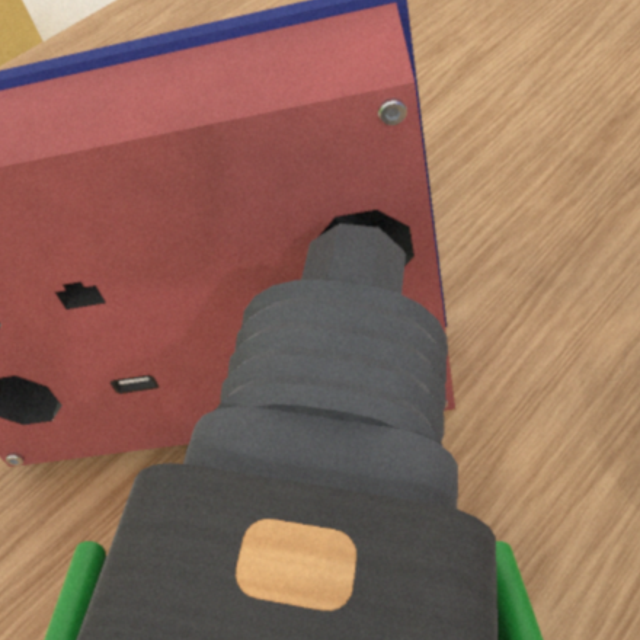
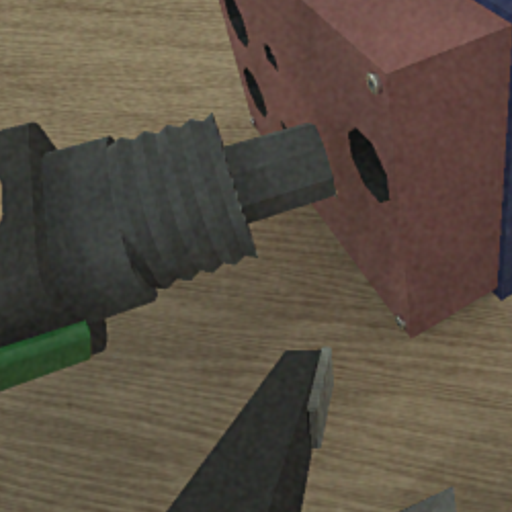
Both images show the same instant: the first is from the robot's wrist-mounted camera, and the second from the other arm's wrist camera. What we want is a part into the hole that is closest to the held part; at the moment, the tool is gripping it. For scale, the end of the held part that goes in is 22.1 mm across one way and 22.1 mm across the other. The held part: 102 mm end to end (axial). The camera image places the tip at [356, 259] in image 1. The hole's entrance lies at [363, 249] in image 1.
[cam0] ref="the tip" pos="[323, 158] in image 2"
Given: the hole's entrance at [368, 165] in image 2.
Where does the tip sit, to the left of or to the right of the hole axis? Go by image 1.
left
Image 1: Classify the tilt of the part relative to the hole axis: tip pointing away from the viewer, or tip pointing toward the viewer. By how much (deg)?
toward, 1°
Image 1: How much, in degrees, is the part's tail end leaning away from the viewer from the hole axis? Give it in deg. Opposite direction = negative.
1
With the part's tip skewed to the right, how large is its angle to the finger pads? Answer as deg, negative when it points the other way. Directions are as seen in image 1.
10
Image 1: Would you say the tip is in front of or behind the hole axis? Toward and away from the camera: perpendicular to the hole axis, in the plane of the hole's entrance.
in front
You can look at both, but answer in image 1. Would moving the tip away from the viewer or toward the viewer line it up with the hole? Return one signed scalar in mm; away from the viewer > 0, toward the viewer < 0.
9.5
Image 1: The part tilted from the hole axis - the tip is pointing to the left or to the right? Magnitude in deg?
right, 10°
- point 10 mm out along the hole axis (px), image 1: [366, 276]
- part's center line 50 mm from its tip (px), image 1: [325, 443]
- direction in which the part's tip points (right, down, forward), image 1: [0.18, -0.72, 0.67]
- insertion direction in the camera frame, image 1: [0.01, -0.70, 0.72]
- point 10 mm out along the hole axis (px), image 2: [339, 178]
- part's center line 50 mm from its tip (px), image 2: [147, 211]
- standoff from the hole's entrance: 13.7 mm
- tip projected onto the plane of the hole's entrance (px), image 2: [363, 140]
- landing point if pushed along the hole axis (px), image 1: [353, 222]
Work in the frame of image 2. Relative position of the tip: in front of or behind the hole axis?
in front
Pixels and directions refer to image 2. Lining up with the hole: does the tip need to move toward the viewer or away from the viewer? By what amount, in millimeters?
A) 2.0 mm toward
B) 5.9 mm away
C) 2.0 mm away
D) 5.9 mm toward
B
